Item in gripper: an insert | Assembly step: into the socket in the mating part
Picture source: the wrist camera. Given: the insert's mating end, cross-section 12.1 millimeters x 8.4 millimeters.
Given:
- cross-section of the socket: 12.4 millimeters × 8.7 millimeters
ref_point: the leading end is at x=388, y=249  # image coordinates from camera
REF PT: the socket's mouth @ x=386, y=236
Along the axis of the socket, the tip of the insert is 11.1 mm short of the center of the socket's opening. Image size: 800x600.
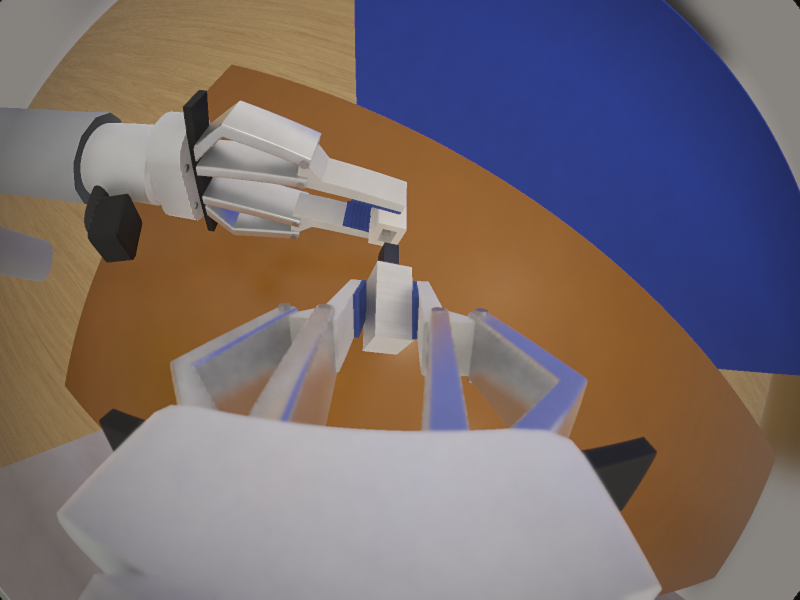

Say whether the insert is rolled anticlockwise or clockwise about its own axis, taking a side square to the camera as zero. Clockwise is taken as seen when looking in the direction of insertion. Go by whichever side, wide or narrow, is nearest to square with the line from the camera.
Clockwise
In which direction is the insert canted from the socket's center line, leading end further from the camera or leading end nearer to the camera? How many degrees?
Further, 3°
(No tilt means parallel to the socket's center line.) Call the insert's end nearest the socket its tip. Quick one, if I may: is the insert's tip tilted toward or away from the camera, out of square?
Away
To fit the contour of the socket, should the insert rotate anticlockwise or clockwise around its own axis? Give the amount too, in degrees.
Clockwise, 1°
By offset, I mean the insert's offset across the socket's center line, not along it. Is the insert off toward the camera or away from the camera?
toward the camera
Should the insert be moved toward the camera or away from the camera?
away from the camera
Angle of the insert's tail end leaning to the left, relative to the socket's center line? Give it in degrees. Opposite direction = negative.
-1
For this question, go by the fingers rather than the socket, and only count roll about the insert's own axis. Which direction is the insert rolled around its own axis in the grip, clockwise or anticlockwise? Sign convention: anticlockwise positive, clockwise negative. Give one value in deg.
-19
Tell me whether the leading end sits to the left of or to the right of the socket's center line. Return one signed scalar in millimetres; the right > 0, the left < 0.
+1.2
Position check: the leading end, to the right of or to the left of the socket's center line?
Right
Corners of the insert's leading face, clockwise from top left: x=384, y=242, x=398, y=244, x=391, y=255, x=378, y=253
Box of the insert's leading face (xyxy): [378, 242, 398, 255]
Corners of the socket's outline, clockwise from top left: x=383, y=228, x=397, y=232, x=390, y=243, x=376, y=240
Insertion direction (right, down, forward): [0.02, -0.91, 0.41]
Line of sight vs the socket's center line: 54°
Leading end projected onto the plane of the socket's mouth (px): x=388, y=233
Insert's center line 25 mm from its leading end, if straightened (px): x=386, y=288
